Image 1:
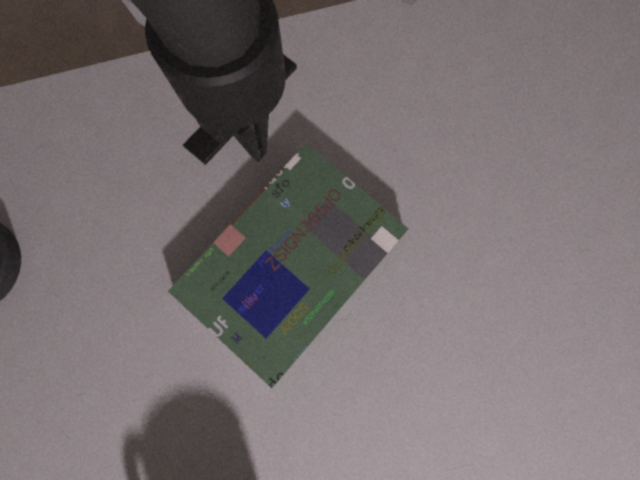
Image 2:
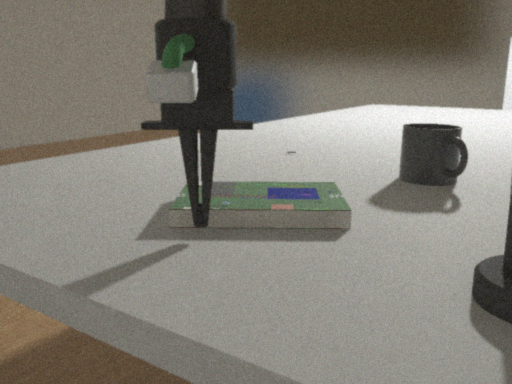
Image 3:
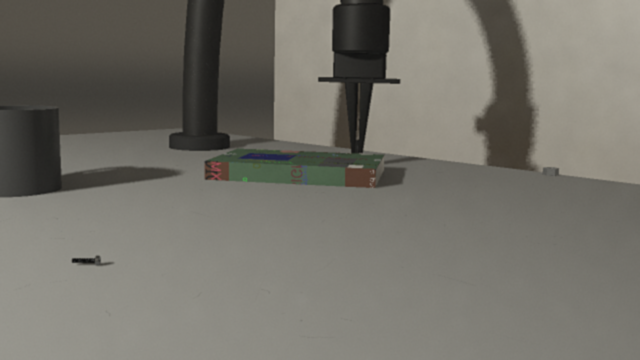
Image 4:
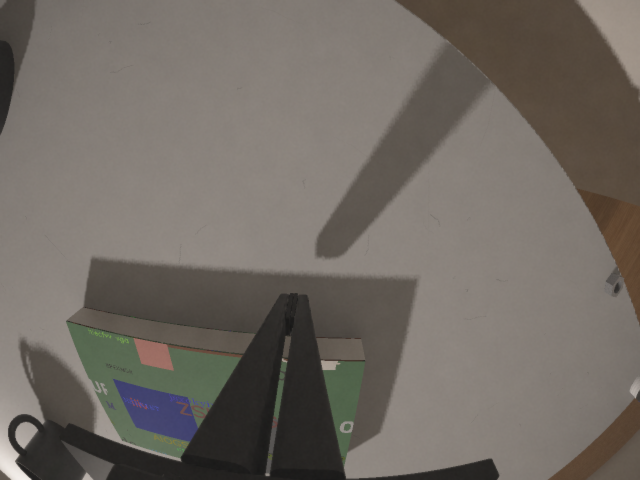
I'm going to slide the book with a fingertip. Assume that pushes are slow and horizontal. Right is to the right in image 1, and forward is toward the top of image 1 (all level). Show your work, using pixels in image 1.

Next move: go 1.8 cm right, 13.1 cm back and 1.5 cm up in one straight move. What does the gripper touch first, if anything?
Path of the gripper's tip: [259, 154] to [274, 293]
Height above the table: 1.2 cm to 2.7 cm
After 3.1 cm, a finger hits the book at [263, 189].
Answer: The book
